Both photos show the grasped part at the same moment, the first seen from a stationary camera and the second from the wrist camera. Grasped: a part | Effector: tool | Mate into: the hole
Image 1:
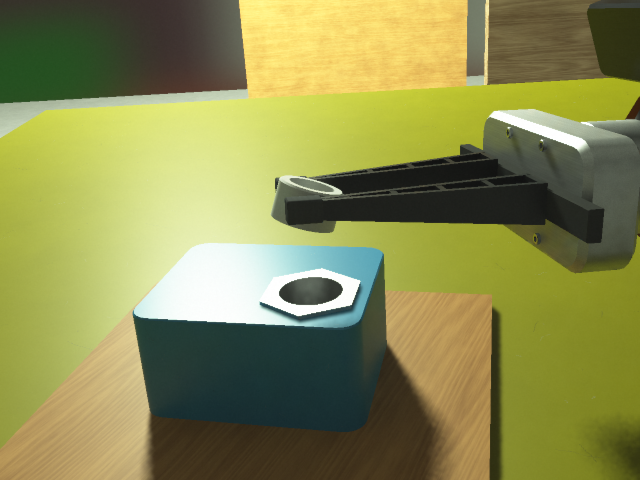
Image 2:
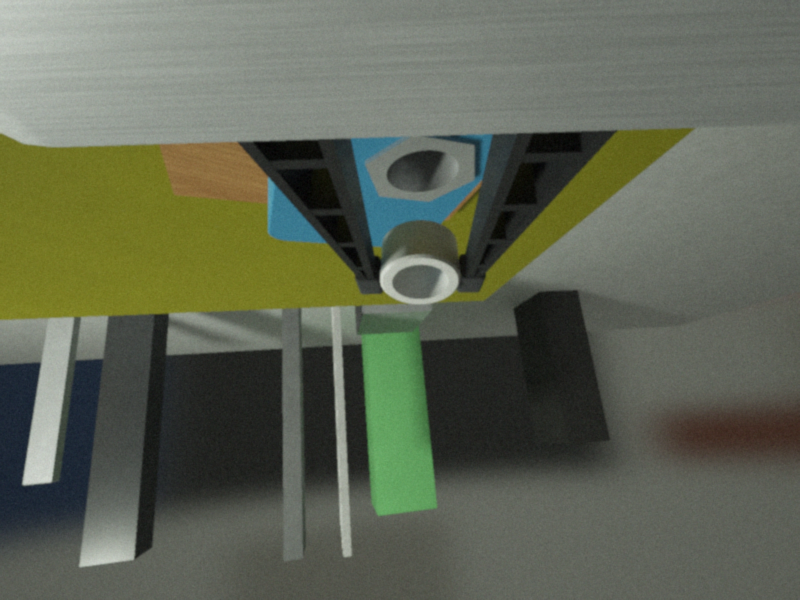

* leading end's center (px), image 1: [302, 221]
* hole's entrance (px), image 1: [310, 290]
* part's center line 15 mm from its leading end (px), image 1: [311, 188]
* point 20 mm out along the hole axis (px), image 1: [307, 248]
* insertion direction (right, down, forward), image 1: [0.06, 0.92, 0.38]
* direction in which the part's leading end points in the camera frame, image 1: [-0.25, 0.94, 0.24]
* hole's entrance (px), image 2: [422, 172]
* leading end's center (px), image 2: [419, 247]
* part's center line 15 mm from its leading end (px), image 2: [420, 279]
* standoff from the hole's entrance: 30.6 mm
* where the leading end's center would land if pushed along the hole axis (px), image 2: [411, 175]
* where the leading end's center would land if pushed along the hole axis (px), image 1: [307, 286]
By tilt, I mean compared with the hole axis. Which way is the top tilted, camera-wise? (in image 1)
Away from the camera.
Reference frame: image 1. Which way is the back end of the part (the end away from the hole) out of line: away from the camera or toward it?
Away from the camera
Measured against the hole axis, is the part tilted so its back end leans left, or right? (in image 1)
right
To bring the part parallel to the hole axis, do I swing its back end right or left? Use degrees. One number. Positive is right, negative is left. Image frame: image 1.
-18.5
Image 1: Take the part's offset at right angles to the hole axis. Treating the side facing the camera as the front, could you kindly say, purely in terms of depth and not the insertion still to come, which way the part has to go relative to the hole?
Toward the front
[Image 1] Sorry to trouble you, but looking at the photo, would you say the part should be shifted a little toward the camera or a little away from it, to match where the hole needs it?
toward
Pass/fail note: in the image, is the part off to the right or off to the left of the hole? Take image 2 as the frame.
Off to the left
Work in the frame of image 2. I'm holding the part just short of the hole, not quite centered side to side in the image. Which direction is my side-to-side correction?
Rightward.
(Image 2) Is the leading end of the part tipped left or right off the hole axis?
right
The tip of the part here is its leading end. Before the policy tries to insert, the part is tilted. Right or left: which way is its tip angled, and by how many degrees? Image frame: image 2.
Right, 3.1 degrees
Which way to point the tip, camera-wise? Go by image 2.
Toward the camera.
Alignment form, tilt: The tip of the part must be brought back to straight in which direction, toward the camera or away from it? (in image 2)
The tip must be brought back 19.5° toward the camera.
